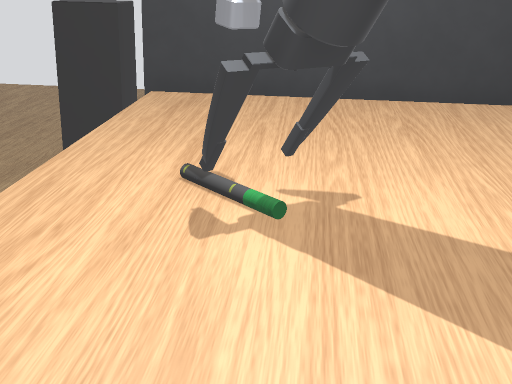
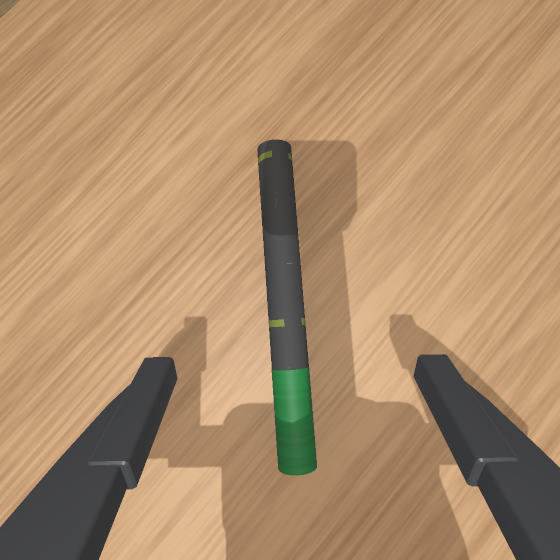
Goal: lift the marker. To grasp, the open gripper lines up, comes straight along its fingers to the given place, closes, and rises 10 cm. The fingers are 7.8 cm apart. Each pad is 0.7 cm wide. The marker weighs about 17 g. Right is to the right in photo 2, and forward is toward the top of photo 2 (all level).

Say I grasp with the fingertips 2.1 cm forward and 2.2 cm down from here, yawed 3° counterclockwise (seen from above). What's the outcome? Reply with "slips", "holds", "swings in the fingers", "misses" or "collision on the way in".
misses
